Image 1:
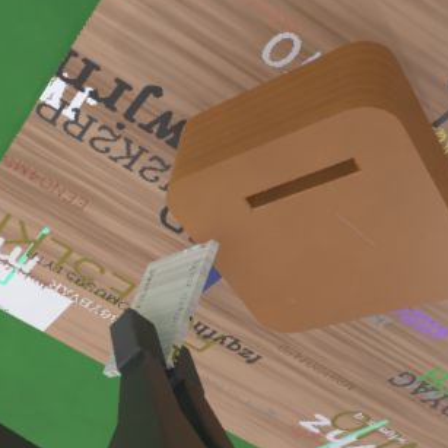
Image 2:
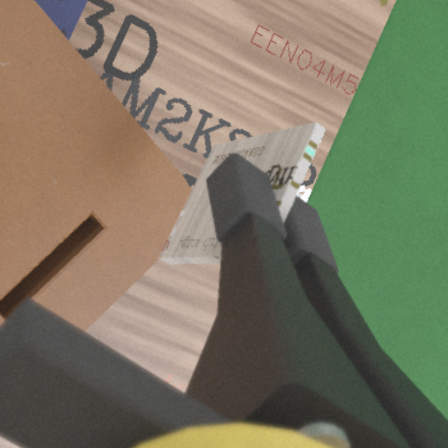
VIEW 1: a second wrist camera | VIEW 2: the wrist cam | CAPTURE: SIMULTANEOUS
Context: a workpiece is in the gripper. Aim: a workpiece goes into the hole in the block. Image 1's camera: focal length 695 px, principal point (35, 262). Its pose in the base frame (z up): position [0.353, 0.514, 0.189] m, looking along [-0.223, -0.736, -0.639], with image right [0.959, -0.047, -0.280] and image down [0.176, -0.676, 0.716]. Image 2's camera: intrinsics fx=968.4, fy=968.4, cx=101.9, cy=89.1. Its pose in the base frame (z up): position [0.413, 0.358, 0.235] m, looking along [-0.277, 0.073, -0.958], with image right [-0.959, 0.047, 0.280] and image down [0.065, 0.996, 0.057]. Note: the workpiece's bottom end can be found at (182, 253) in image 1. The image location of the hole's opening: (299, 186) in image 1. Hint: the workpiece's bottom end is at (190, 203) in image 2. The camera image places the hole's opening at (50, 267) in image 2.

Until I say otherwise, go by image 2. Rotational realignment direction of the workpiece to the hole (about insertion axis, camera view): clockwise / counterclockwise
clockwise

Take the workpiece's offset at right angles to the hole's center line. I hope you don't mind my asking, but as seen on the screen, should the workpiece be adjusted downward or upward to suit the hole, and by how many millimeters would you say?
Downward, 14 mm

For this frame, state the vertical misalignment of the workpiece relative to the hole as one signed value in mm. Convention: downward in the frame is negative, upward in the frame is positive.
+14 mm

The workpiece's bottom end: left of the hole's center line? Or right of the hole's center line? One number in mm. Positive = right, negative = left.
23

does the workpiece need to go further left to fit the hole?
yes

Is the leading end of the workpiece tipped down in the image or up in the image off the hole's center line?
down

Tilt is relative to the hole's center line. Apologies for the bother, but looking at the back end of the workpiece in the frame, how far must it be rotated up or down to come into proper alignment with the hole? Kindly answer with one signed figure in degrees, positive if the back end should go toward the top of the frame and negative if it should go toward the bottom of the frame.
-13°

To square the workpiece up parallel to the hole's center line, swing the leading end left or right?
right
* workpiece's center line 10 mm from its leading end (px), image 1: (168, 288)
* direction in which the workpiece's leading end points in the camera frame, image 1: [0.41, -0.81, 0.42]
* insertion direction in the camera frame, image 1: [0.28, -0.72, 0.64]
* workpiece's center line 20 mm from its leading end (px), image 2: (250, 195)
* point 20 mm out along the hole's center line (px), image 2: (76, 295)
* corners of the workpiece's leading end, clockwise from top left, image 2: (213, 145), (221, 151), (166, 264), (157, 258)
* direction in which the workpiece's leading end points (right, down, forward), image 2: [-0.41, 0.17, 0.90]
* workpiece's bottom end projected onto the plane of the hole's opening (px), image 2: (162, 190)
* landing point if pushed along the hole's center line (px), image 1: (191, 210)

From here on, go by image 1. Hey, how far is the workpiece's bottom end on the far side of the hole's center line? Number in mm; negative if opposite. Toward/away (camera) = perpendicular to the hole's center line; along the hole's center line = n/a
11
